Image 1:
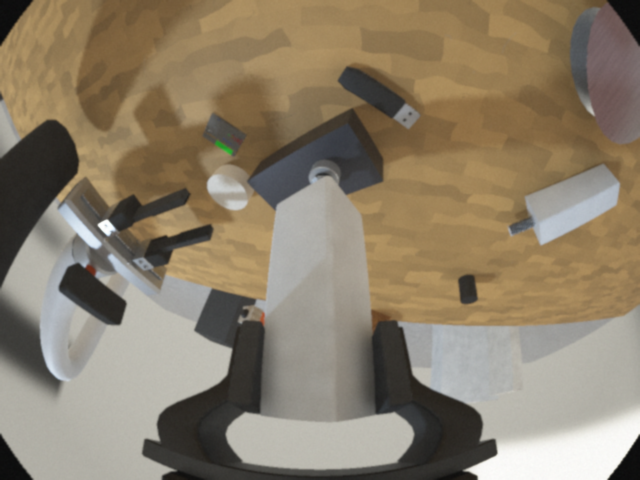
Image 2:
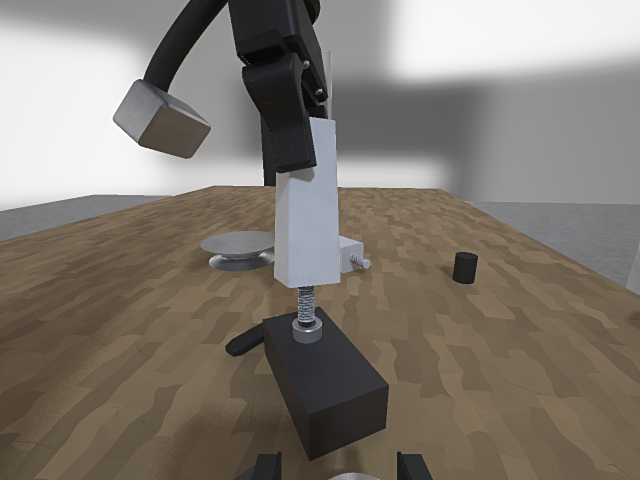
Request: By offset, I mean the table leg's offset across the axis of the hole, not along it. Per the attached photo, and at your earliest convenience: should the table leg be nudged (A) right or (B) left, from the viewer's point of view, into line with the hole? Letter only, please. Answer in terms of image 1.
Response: A

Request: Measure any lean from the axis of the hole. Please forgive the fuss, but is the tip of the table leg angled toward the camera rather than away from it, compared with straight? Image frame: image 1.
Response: No

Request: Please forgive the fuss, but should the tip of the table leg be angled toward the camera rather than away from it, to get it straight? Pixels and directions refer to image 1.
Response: Yes

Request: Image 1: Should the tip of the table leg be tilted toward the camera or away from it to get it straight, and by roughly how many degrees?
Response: Toward the camera, 5°

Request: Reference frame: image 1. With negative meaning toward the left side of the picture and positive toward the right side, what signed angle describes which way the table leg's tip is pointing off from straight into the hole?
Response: -11°

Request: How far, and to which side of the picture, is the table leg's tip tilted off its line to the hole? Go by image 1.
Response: 11° to the left
